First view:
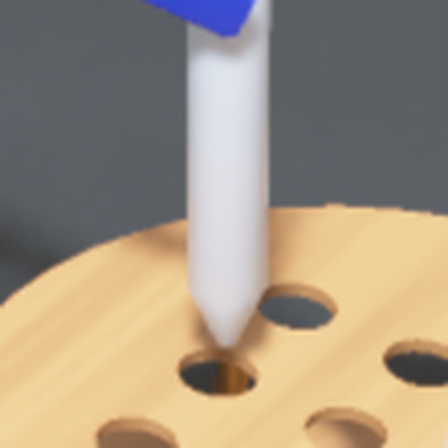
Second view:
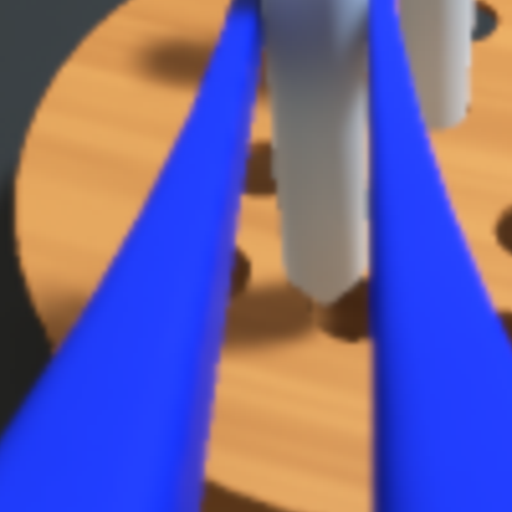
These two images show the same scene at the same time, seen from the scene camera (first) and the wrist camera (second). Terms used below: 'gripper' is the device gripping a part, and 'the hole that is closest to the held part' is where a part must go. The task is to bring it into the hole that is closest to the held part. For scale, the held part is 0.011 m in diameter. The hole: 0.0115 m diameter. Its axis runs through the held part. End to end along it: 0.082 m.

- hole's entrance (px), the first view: (218, 373)
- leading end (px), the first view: (226, 341)
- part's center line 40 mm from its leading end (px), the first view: (228, 99)
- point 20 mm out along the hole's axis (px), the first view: (235, 257)
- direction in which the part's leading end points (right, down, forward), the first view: [0.11, 0.79, 0.61]
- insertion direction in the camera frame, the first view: [0.00, 0.76, 0.65]
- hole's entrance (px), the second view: (352, 308)
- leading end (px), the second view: (325, 296)
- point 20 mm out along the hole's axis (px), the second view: (351, 218)
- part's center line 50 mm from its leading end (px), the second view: (316, 69)
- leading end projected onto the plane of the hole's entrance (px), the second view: (326, 308)
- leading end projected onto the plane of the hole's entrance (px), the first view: (224, 359)

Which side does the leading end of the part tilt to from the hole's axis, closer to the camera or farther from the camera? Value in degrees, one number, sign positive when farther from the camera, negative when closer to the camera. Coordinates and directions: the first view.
-1

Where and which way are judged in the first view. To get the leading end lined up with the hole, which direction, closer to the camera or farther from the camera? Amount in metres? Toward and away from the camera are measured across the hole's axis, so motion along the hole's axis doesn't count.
closer, 0.0035 m
